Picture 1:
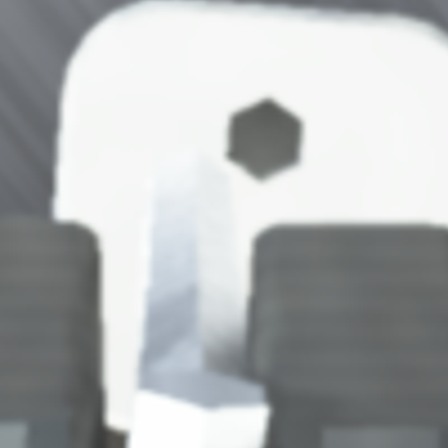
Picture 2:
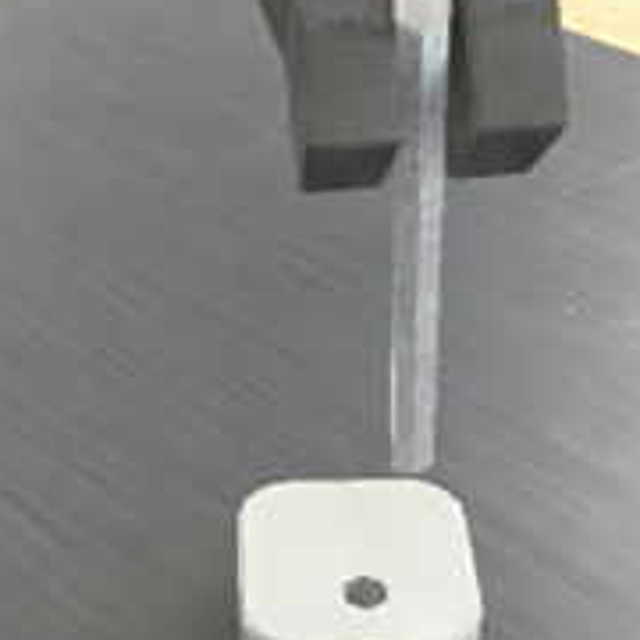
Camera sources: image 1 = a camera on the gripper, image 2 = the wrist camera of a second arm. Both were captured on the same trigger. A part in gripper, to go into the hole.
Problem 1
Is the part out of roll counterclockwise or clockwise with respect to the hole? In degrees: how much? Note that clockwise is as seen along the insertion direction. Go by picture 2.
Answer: clockwise, 2.9 deg
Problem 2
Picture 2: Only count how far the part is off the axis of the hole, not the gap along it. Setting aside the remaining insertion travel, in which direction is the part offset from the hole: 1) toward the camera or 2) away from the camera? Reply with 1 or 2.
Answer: 2
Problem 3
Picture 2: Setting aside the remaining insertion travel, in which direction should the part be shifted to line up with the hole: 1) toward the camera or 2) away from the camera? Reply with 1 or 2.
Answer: 1
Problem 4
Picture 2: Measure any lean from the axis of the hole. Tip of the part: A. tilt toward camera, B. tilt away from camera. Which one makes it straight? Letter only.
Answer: B
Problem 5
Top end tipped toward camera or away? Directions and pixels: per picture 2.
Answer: away
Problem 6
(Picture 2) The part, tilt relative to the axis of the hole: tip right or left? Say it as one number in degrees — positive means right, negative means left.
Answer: 3.8
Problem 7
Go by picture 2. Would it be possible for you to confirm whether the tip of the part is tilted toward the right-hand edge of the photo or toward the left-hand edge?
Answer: It is tilted toward the right-hand edge.
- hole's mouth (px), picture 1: [265, 140]
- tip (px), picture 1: [188, 189]
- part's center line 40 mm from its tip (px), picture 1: [192, 404]
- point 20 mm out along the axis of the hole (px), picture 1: [264, 161]
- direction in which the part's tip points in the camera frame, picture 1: [0.00, -0.28, 0.96]
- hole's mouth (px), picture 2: [365, 592]
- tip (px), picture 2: [411, 462]
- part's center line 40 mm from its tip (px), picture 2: [419, 71]
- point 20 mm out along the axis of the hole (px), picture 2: [375, 458]
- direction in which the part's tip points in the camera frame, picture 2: [0.06, 0.76, 0.65]
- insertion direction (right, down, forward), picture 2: [0.01, 0.68, 0.73]
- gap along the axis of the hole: 17.6 mm
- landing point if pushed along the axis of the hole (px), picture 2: [399, 578]
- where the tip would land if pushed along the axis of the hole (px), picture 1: [198, 166]
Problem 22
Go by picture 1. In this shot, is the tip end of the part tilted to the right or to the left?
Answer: It's tilted to the left.
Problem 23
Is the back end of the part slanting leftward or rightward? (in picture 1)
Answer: It slants rightward.
